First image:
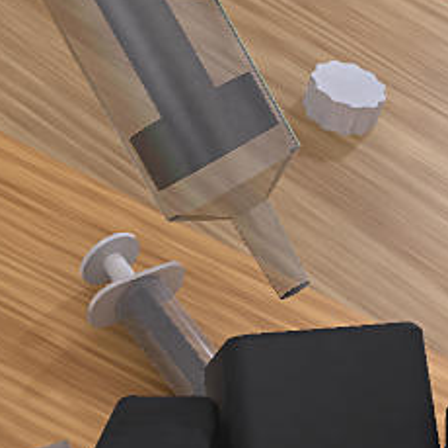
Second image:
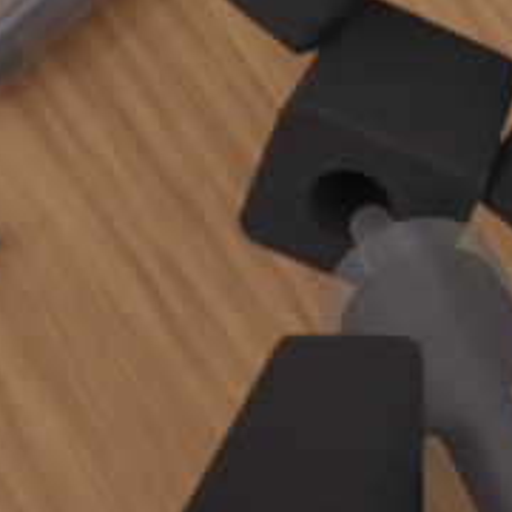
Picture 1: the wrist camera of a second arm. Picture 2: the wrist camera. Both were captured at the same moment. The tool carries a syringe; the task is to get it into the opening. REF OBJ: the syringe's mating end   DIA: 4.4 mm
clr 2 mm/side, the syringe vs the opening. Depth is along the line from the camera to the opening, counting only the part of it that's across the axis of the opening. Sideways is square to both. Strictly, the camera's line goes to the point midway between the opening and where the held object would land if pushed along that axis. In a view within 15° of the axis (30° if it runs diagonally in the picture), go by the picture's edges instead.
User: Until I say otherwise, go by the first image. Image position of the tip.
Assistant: (295, 290)
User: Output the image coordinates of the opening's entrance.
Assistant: (314, 342)
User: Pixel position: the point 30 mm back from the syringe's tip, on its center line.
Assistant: (149, 33)
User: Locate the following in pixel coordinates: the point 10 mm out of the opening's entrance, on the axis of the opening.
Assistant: (303, 249)
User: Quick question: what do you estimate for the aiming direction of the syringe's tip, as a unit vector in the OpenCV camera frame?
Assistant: [0.49, 0.87, 0.05]
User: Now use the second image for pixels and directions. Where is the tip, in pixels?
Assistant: (368, 222)
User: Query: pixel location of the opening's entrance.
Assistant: (350, 206)
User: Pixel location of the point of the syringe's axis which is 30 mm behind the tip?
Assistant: (483, 430)
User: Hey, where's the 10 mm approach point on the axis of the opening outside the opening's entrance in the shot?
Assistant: (318, 271)
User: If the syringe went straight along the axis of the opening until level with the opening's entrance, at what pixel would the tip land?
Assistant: (383, 191)
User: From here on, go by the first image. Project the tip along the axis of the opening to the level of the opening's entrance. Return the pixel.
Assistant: (300, 338)
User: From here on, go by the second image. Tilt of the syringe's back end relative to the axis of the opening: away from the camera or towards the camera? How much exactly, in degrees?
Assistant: towards, 17°
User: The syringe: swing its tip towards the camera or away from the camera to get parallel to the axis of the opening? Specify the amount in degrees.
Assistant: towards, 17°
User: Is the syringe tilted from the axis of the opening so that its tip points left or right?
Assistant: left
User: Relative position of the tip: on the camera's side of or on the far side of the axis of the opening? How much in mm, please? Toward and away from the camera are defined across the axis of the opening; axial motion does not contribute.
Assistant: camera's side, 3 mm
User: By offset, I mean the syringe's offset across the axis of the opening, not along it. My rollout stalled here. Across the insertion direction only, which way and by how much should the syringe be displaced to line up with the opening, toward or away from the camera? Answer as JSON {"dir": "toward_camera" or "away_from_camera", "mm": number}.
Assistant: {"dir": "away_from_camera", "mm": 3}
